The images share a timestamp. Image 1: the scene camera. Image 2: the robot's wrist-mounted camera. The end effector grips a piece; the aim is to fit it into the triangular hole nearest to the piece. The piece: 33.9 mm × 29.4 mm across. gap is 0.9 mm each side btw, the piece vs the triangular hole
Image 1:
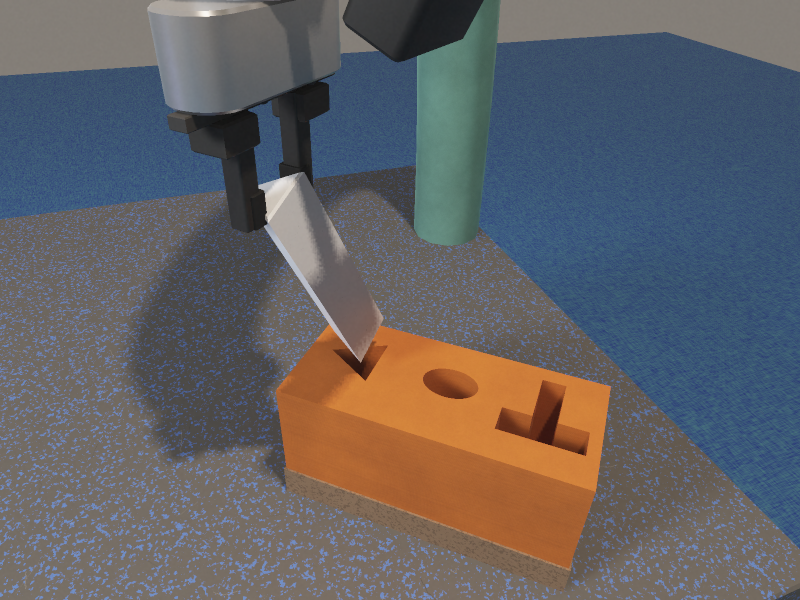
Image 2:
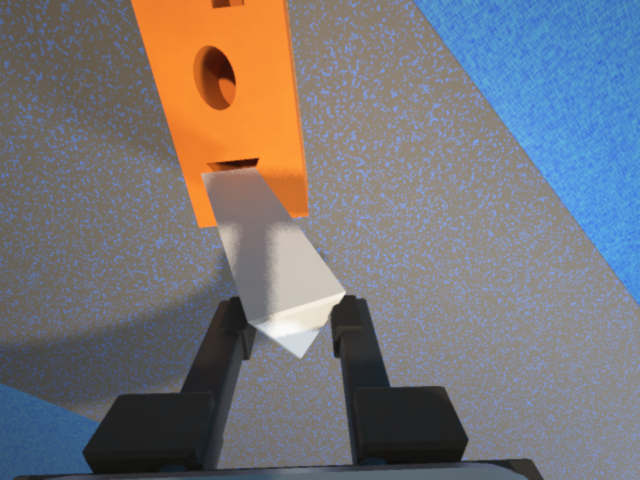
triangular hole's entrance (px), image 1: (362, 358)
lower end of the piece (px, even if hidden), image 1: (360, 338)
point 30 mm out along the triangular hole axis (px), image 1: (361, 321)
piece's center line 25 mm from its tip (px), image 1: (346, 315)
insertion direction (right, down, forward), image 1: [-0.02, 0.81, 0.58]
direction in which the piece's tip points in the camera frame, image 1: [0.29, 0.59, 0.75]
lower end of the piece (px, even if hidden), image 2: (230, 183)
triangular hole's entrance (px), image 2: (236, 175)
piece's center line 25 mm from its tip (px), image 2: (238, 200)
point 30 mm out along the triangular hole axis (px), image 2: (225, 187)
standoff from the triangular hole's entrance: 15.8 mm
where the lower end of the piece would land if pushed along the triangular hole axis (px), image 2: (235, 178)
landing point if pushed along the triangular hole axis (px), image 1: (360, 356)
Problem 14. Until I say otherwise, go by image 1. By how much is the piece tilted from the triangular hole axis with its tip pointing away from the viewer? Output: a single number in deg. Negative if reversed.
15
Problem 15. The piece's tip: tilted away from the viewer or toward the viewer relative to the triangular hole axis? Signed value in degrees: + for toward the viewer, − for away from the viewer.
-15
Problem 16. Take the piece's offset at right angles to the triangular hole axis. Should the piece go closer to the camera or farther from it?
Closer
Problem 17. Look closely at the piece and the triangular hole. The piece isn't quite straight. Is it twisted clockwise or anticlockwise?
clockwise
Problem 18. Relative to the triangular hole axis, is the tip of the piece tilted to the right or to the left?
right
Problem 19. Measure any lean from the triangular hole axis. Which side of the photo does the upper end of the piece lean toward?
The left.
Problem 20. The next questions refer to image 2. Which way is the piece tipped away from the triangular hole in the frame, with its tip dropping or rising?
rising
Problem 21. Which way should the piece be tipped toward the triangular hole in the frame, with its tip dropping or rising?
dropping
